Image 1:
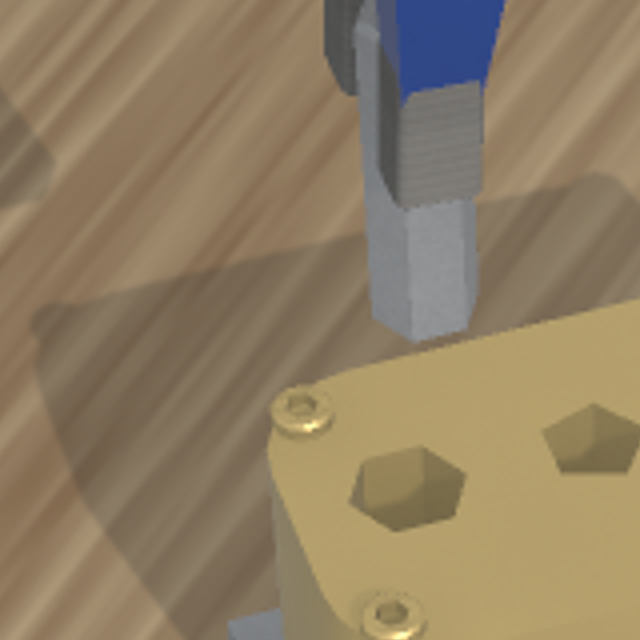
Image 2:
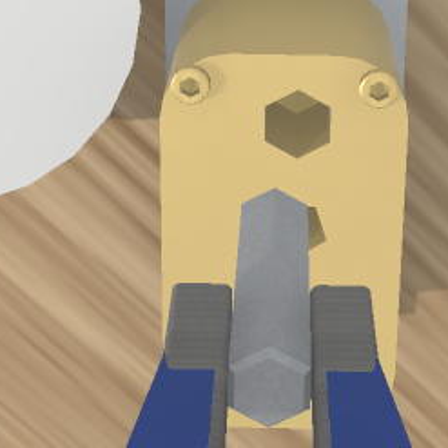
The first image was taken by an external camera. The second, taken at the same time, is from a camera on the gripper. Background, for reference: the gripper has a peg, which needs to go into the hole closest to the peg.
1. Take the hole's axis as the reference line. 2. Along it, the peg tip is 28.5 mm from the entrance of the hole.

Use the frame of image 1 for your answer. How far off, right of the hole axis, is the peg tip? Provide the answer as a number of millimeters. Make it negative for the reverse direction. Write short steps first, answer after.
Tip at [425, 309], hole at [408, 488]
Gap along the axis ≈ 28.5 mm
Pushed straight in, it lands at [436, 507]
Its miss has a component of 27.2 px right
Scale that way ≈ 9.48 px/mm
Offset = 27.2 / 9.48 = 2.9 mm
Answer: 2.9
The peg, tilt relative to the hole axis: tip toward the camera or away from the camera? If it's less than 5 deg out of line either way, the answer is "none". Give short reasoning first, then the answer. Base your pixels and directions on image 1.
If it were straight, the peg would be seen about 46° from end-on
It's seen about 46° from end-on
Its tail end leans 46 - 46 = 0°
Answer: none
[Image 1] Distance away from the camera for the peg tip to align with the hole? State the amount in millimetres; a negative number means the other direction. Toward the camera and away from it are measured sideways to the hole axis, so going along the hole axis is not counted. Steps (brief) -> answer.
Image 1: tip at [425, 309], hole at [408, 488]
Image 2: tip at [274, 218], hole at [297, 124]
Let g be the gap along the axis, d the offset away from image 1's camera, and s the offset to the right in image 1
s ≈ 2.9 mm
In image 1 it looks 18.0 mm out along the axis: 0.7 g + 0.71 d = 18.0
In image 2 it looks -3.6 mm across the axis (right is positive): 0.96 d - 0.29 s = -3.6
Solving: g = 28.6 mm, d = -2.9 mm
Answer: 2.9
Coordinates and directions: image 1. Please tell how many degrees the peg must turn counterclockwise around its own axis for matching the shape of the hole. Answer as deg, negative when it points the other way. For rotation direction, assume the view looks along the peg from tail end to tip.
0
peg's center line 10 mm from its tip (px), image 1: [421, 237]
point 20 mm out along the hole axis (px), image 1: [400, 352]
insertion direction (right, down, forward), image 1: [0.01, 0.65, 0.76]
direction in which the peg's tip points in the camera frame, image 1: [0.01, 0.65, 0.76]
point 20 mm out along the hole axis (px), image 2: [298, 179]
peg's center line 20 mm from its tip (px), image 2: [272, 295]
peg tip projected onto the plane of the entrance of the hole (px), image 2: [277, 134]
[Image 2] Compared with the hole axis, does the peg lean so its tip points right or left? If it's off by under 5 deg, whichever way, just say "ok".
ok
